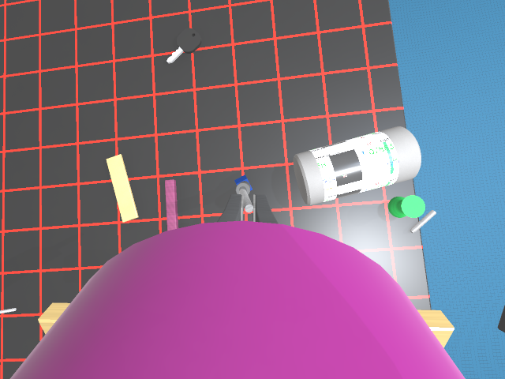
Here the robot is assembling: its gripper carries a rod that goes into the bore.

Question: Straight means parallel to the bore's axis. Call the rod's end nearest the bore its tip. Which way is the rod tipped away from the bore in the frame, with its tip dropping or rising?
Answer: rising
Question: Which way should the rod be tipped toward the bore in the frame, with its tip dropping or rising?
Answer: dropping
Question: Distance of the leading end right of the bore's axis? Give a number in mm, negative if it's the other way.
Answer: 1.0
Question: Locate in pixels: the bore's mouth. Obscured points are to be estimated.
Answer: (242, 189)
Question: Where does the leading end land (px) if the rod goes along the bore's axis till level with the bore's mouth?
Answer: (244, 187)
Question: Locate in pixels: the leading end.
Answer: (242, 191)
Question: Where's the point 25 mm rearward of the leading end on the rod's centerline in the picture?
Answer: (248, 205)
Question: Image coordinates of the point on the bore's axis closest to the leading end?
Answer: (240, 194)
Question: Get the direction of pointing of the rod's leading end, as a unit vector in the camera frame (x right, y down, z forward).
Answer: [-0.16, -0.33, 0.93]
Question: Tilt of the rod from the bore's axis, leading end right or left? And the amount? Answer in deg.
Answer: Left, 10°
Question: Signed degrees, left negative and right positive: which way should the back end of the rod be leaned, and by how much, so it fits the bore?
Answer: -10°
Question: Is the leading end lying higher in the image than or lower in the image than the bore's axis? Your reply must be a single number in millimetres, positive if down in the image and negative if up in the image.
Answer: -2.3
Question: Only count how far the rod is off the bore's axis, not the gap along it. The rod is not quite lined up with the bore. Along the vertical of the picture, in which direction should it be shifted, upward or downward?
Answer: Downward
